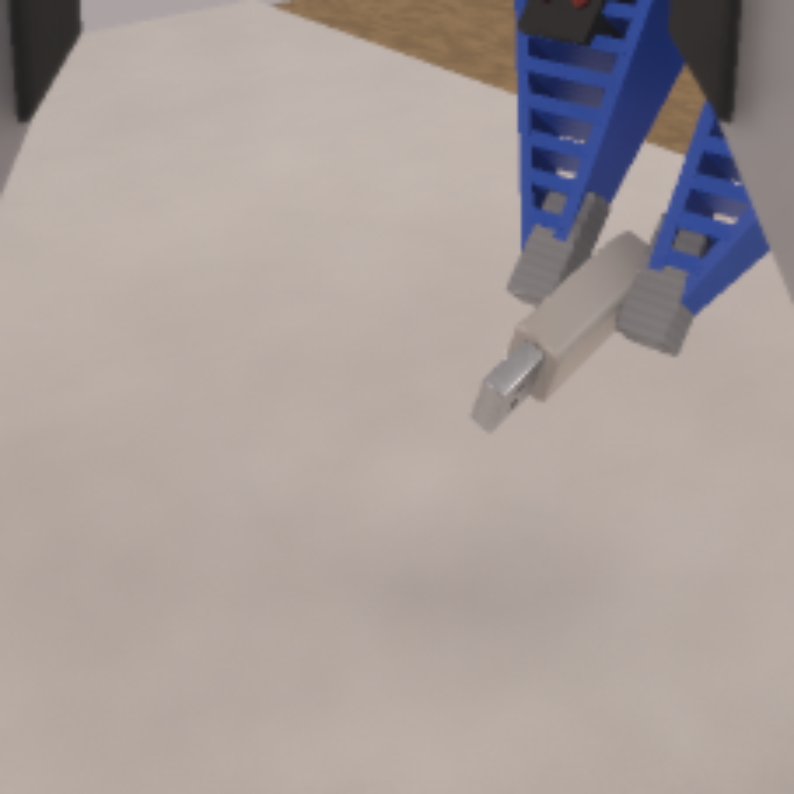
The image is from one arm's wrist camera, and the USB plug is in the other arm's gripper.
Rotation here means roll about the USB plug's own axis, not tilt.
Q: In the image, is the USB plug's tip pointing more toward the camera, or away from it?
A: Toward
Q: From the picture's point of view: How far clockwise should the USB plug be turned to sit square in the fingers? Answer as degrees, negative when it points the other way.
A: -28
